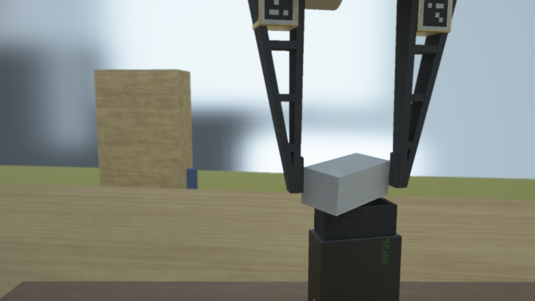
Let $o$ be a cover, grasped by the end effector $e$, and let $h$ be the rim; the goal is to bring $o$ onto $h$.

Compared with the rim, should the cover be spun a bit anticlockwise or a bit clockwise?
clockwise

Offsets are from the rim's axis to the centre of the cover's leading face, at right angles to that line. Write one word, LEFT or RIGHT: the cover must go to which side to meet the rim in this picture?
RIGHT

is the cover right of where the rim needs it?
no

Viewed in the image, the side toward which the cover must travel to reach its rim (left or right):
Right

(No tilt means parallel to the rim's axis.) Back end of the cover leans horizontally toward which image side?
Right

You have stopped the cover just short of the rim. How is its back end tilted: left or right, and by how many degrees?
Right, 3°

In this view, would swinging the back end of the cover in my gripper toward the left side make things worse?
No

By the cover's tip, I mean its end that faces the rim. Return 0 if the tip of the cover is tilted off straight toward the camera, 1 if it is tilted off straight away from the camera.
1

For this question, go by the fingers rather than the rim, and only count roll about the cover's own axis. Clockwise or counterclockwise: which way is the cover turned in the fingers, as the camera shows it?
counterclockwise

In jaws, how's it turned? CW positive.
-32°

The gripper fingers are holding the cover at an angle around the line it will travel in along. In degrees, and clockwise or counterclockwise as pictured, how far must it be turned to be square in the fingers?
32 degrees, clockwise
